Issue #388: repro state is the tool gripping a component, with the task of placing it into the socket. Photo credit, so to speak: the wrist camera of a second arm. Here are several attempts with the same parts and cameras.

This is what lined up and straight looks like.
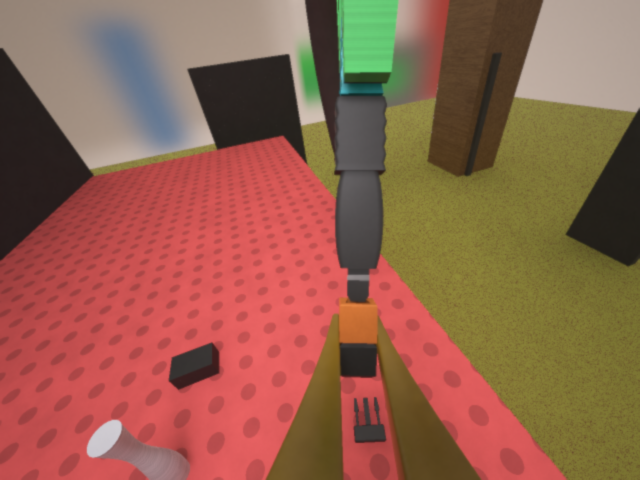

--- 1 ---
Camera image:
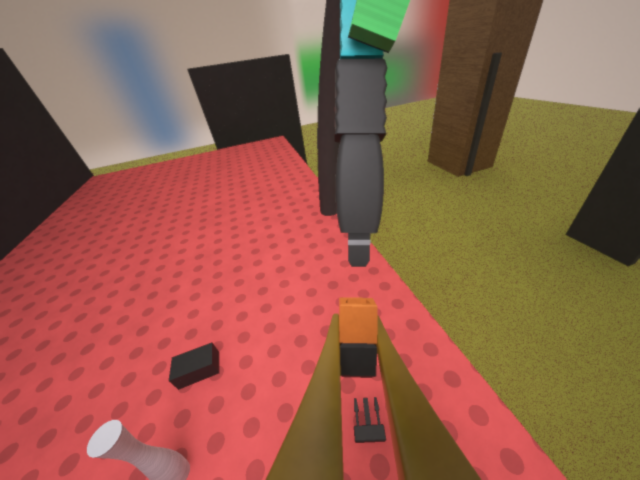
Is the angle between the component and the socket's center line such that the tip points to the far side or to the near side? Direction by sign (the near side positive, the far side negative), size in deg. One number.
0.0
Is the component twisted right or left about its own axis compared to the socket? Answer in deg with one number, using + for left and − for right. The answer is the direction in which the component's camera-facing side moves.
0.0
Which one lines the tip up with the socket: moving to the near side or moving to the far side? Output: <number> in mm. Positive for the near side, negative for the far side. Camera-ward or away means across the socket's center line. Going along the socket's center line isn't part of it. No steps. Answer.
+0.2
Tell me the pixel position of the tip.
x=358, y=266
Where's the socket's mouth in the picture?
x=357, y=301
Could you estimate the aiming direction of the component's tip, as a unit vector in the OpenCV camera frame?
[-0.01, 1.00, 0.03]

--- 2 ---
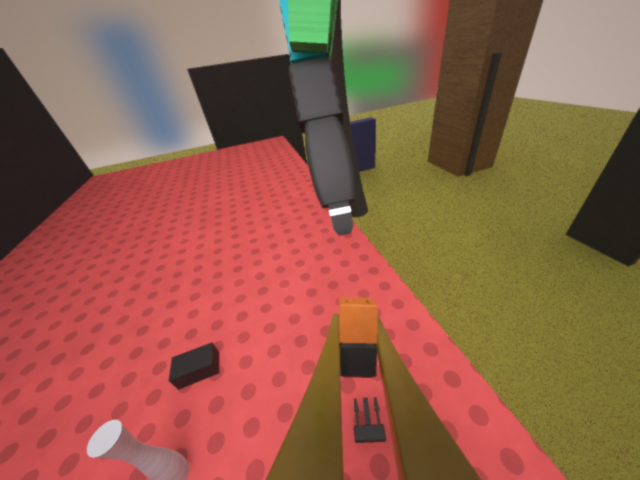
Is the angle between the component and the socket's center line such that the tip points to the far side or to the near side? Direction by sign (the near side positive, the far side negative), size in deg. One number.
+7.6
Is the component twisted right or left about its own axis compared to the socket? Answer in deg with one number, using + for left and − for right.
-0.3
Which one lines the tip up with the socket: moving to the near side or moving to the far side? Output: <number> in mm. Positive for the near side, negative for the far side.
+4.6
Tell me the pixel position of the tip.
x=344, y=234
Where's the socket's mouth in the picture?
x=357, y=301
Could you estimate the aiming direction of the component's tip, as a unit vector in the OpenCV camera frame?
[0.19, 0.97, -0.12]

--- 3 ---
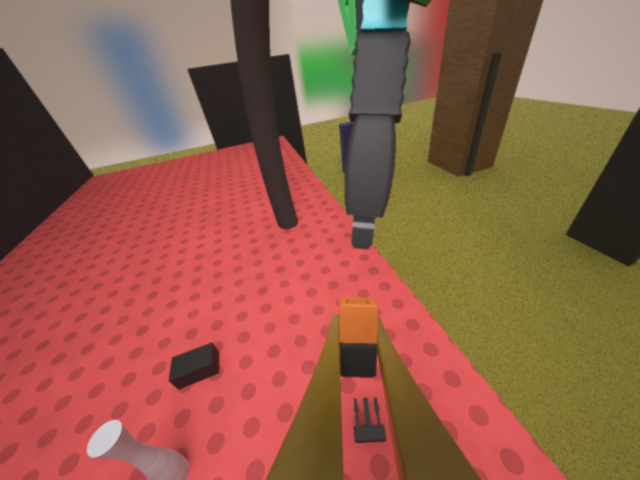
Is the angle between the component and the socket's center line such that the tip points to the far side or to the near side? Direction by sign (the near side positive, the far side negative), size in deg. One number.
-5.6
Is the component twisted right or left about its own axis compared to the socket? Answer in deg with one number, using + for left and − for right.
+8.7
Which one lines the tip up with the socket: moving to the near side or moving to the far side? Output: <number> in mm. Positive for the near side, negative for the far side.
+3.0
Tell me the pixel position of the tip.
x=361, y=248
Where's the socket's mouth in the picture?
x=357, y=301
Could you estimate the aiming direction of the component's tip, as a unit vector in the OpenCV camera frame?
[-0.08, 0.99, 0.14]

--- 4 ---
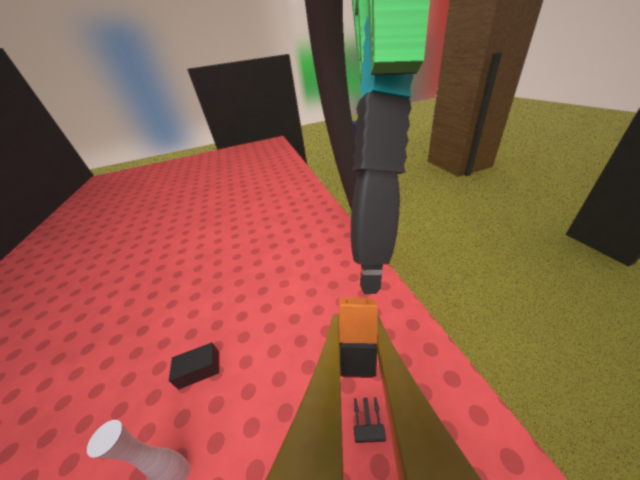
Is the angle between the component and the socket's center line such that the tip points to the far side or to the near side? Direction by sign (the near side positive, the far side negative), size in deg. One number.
-4.9
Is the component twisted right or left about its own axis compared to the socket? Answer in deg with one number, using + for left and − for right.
-15.4
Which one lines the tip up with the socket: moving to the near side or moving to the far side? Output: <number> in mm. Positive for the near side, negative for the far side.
+6.6
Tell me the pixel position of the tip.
x=368, y=292
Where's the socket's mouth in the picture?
x=357, y=301
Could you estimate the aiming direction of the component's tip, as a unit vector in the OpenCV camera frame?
[-0.05, 0.99, 0.13]

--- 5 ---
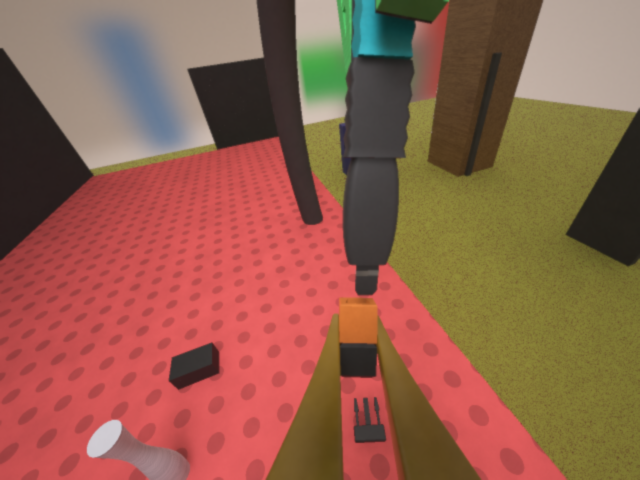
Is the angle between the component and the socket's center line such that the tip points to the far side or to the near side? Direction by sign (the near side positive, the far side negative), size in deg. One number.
-13.7
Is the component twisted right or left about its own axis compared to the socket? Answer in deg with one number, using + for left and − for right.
-5.5
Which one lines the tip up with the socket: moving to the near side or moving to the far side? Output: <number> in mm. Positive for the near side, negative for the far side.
-1.6
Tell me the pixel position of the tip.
x=364, y=293
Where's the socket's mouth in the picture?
x=357, y=301
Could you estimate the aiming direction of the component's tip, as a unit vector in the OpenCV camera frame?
[-0.02, 0.96, 0.27]

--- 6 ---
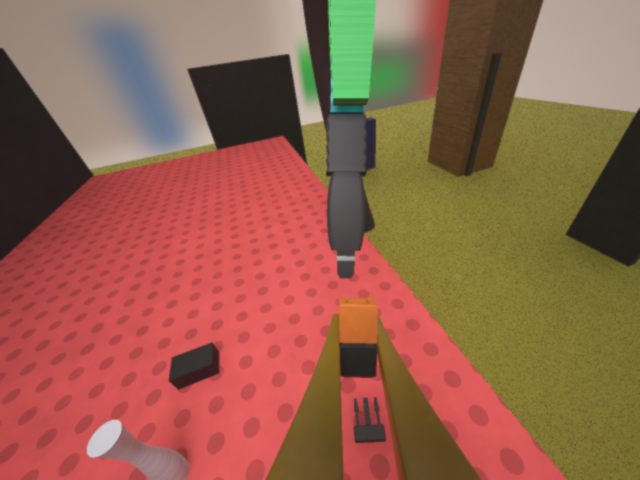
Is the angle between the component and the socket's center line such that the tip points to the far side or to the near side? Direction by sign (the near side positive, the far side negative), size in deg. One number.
+2.4
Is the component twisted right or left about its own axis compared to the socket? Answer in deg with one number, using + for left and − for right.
0.0
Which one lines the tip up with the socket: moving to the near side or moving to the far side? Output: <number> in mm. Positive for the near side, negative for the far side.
+17.8
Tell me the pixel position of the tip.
x=345, y=277
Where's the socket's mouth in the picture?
x=357, y=301
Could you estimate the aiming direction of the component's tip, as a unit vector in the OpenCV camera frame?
[-0.01, 1.00, -0.01]

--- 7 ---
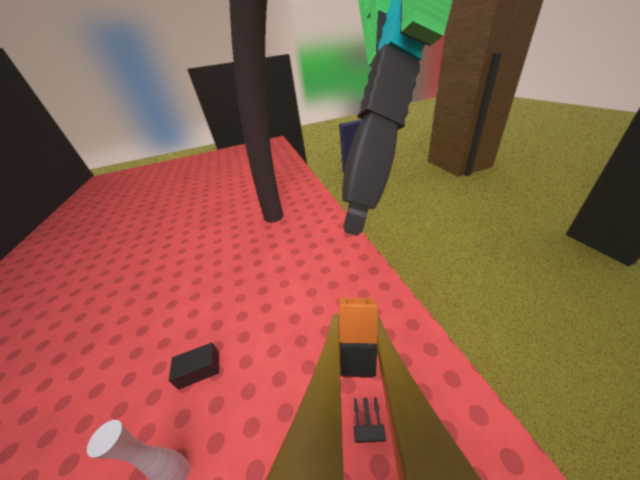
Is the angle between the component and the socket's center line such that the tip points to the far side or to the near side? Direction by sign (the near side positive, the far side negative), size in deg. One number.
+2.1
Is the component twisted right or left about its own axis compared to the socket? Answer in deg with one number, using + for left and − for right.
-19.5
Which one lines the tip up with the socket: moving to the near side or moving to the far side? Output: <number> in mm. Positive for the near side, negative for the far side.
+8.5
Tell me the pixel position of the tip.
x=350, y=234
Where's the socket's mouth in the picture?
x=357, y=301
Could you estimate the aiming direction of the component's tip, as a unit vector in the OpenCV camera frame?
[-0.26, 0.97, 0.03]
